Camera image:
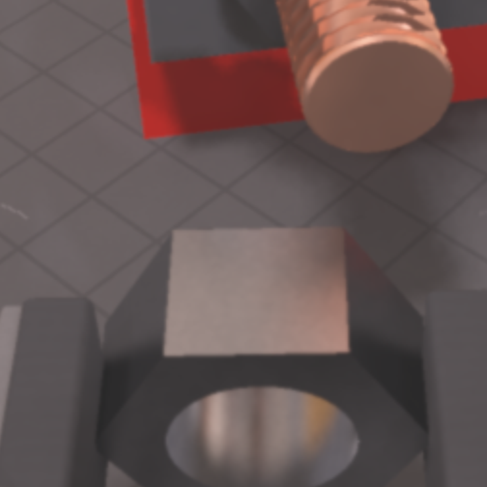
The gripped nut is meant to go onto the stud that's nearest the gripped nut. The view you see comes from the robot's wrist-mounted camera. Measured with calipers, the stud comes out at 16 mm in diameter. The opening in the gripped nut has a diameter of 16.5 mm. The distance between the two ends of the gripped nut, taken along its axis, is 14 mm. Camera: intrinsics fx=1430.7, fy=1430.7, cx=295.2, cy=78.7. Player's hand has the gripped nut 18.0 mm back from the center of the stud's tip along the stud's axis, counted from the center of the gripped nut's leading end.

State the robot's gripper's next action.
Swing the gripped nut's rear end 9° to the right, pivoting on its leading end. Shift the gripped nut 15.7 mm to the right and 7.2 mm nearer to the camera. Then slide it straight on.
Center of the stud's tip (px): [379, 98]
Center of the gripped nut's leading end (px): [263, 317]
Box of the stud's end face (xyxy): [308, 40, 450, 152]
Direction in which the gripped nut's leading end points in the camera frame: [-0.01, -0.68, 0.74]
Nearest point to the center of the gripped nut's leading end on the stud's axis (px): [418, 226]
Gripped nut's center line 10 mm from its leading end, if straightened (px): [279, 403]
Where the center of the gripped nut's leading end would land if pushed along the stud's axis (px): [240, 184]
